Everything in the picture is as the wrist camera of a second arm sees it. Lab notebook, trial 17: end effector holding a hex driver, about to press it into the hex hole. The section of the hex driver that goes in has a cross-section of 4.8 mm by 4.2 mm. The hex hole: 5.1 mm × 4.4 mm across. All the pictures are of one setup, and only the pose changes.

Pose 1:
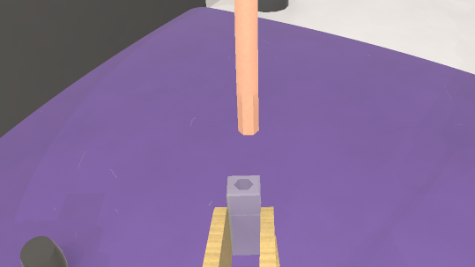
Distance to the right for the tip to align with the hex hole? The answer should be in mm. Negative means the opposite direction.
-1.8

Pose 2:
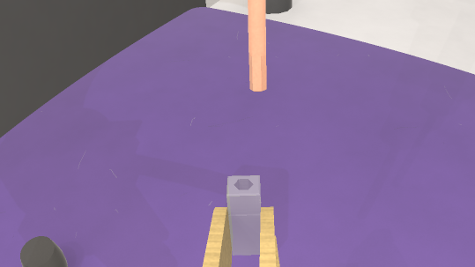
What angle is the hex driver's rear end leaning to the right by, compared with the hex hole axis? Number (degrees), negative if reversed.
-0.5
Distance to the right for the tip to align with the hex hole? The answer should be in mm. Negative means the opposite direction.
-4.7

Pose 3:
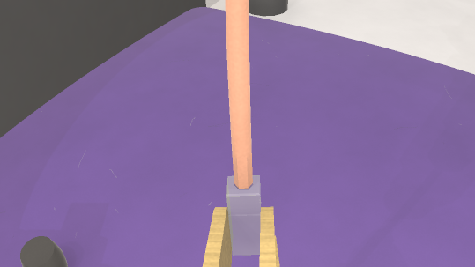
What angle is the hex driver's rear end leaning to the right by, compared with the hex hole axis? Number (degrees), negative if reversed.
0.0
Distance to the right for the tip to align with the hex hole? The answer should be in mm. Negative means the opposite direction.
0.0

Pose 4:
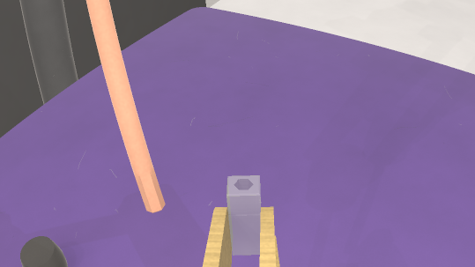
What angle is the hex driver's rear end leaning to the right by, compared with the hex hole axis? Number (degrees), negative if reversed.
-7.5
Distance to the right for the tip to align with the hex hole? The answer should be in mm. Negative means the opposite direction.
22.6

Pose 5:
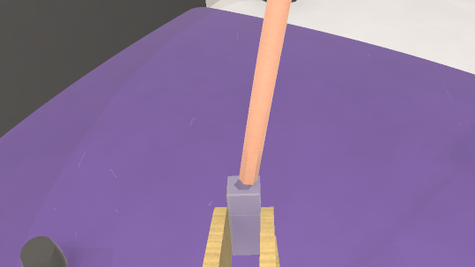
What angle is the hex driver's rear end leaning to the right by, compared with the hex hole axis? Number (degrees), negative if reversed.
8.7
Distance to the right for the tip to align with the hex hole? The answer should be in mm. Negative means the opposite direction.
-1.2

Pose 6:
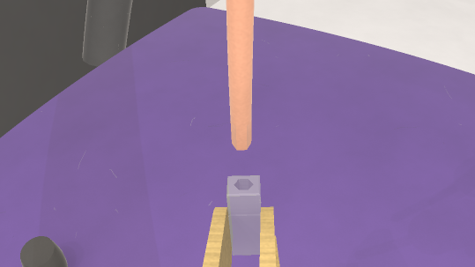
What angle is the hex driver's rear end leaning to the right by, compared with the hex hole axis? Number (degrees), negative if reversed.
0.7

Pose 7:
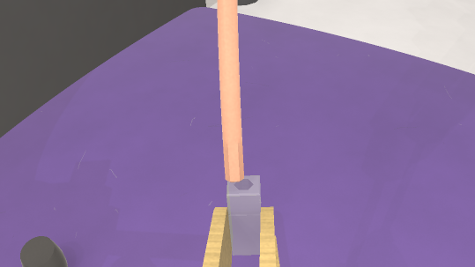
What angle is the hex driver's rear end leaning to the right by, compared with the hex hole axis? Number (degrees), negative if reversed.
0.0
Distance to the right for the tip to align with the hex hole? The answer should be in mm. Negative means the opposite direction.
2.2

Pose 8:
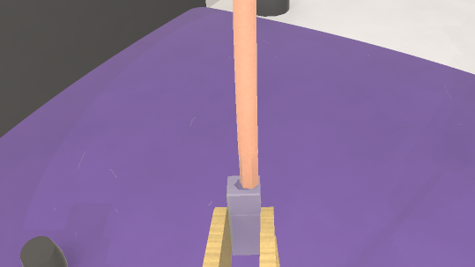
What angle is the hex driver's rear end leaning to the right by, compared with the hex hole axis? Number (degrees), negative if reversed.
0.0
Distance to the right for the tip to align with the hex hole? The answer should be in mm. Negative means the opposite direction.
-1.5
